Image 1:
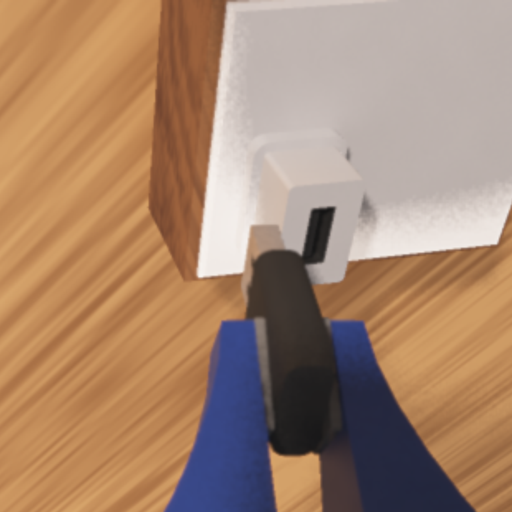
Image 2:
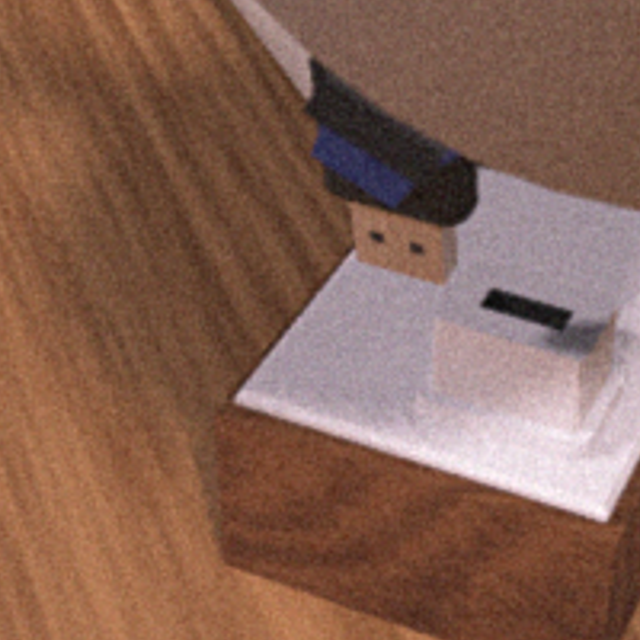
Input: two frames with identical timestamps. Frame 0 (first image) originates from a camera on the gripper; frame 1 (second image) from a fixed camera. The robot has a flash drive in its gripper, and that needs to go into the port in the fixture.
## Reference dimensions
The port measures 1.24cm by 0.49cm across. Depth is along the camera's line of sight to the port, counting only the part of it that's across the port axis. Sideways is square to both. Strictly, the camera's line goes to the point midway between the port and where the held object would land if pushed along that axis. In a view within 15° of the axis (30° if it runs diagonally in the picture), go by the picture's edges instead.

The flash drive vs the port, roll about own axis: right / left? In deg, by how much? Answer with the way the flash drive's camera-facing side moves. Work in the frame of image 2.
0°

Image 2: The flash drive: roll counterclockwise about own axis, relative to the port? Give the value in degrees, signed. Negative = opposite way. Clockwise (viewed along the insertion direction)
0

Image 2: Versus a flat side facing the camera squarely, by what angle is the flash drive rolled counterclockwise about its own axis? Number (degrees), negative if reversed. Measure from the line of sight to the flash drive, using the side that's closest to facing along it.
-28

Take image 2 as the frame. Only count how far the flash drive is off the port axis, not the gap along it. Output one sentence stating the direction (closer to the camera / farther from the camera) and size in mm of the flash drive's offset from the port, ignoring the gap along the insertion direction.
The flash drive is 14 mm closer to the camera.

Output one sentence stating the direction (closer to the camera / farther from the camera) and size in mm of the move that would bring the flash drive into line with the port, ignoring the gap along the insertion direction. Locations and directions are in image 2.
Move it 14 mm farther from the camera.

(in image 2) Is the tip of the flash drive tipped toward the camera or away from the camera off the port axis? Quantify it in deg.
away, 10°

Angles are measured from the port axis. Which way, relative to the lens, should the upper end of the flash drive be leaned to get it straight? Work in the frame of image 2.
Away from the lens
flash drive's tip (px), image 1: (259, 255)
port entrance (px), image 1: (317, 236)
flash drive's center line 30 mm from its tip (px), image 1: (292, 377)
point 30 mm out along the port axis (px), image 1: (389, 335)
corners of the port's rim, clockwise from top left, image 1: (311, 208), (336, 205), (324, 263), (299, 265)
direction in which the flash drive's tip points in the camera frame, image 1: [0.00, -0.67, 0.74]
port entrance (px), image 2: (526, 309)
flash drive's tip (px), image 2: (407, 262)
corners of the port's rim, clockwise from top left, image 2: (491, 287), (575, 311), (562, 331), (478, 306)
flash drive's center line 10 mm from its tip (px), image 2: (402, 205)
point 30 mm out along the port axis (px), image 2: (541, 122)
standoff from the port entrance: 18 mm
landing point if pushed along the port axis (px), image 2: (404, 370)
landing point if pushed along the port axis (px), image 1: (225, 200)
